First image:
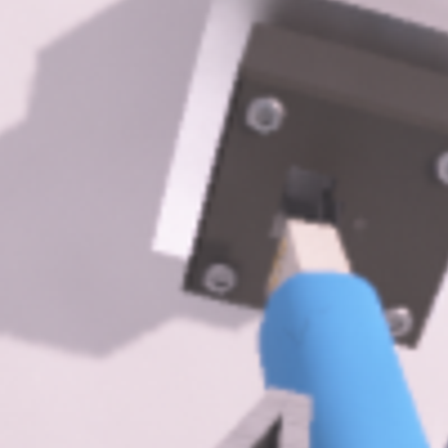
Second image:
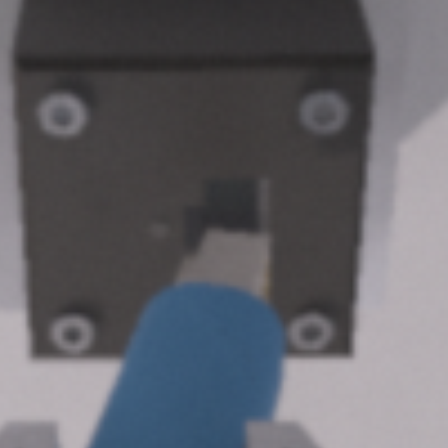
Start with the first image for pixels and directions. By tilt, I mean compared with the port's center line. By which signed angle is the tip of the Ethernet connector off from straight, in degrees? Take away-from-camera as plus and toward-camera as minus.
-3.3°
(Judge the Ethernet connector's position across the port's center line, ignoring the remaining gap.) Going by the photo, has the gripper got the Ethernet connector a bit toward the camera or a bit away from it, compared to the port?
A bit away from the camera, 1.0 mm.
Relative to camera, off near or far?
Far
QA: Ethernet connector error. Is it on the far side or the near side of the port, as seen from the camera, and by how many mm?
Far side, 1.0 mm
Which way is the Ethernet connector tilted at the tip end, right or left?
Left
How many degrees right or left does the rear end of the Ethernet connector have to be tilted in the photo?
11.3° left.
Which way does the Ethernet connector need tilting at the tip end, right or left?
Right
